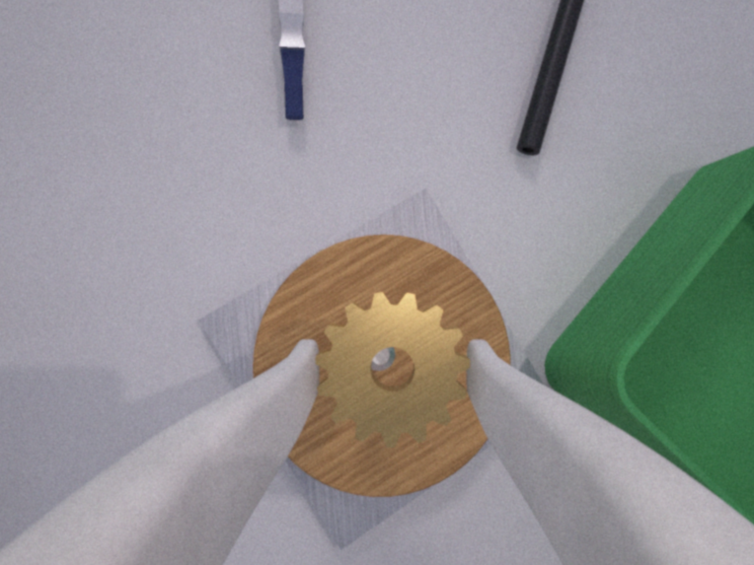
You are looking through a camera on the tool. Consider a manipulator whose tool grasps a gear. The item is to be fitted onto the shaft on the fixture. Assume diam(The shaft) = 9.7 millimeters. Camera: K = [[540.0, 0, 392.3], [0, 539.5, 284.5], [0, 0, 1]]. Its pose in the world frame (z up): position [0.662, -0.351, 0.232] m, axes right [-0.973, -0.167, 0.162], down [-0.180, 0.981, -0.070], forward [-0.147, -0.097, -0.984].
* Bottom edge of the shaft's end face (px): (380, 364)
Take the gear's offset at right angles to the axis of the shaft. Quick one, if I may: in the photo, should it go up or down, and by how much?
Up, 2.4 mm
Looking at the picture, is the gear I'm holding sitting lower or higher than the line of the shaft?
lower
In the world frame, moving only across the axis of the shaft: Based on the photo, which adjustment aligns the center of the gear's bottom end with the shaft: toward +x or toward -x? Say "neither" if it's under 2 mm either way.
+x
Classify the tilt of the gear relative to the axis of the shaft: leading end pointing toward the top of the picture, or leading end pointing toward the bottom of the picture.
Up
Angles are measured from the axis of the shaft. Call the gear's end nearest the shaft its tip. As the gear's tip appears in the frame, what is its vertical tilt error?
Tip tilted up
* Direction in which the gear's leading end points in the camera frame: [0.00, 0.01, 1.00]
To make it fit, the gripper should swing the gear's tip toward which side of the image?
Left
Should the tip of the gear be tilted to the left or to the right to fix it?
The tip should be tilted to the left.
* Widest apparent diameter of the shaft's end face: 19 px
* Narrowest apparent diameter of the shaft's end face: 19 px
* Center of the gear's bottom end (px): (392, 365)
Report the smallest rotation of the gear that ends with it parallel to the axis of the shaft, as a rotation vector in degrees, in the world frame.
[5, -9, 0]
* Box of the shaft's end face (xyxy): [370, 345, 389, 364]
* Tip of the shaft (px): (380, 354)
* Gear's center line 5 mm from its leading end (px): (392, 367)
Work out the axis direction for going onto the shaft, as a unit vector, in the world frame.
[0.00, 0.00, -1.00]
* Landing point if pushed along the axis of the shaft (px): (387, 362)
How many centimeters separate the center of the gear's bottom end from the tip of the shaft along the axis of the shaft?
Can't tell exactly from nearly end-on: probably 0.50 to 2.20 cm. A look from the side would settle it.
